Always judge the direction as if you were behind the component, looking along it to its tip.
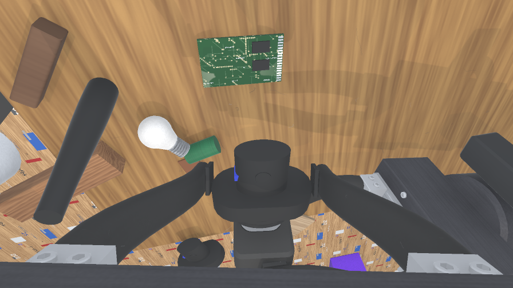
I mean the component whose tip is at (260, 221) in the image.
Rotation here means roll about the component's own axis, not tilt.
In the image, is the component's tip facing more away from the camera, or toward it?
Away

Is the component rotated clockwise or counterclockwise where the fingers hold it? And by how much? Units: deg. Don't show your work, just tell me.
Counterclockwise, 5°

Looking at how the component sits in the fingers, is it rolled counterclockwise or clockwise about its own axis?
Counterclockwise
